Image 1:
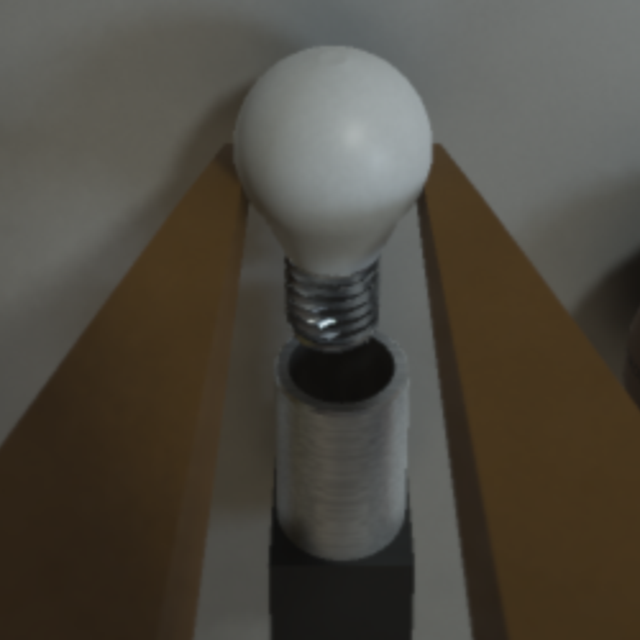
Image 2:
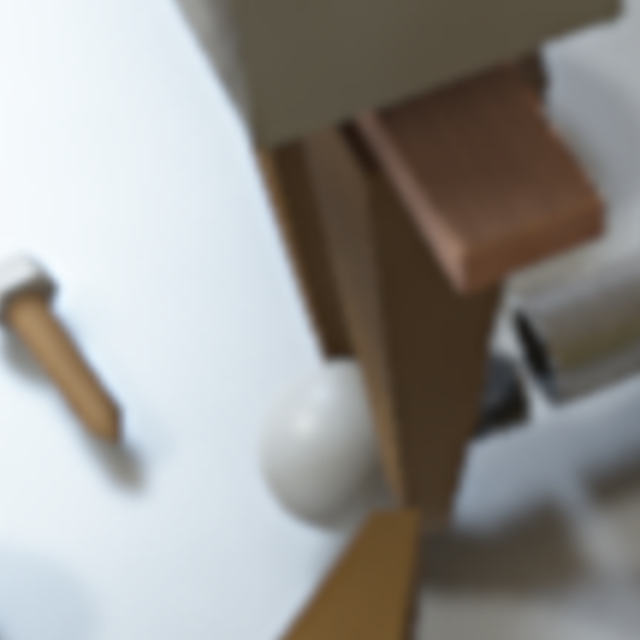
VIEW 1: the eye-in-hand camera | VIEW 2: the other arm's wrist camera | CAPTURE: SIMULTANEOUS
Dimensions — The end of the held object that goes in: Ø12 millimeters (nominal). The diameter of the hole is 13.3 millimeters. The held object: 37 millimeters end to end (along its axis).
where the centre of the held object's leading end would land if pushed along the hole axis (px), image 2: (537, 378)
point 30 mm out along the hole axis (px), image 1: (342, 150)
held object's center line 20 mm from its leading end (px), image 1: (332, 188)
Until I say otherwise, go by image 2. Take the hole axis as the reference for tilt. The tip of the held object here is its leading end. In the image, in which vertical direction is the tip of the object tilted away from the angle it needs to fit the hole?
Down
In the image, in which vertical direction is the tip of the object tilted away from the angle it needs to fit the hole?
Down
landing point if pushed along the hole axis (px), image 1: (332, 342)
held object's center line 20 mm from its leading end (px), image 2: (383, 433)
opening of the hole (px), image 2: (533, 353)
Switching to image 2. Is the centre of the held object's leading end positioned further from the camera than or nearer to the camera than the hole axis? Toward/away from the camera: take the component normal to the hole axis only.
further
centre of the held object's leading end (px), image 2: (516, 386)
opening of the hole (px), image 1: (341, 364)
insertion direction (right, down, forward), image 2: [0.89, -0.33, 0.31]
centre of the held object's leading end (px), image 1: (332, 320)
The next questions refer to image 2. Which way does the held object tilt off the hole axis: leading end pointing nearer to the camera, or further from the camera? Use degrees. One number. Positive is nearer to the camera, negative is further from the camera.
-3
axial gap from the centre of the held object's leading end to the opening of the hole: 3.2 mm
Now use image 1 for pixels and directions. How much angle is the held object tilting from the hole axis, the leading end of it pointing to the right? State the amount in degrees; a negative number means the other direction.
0
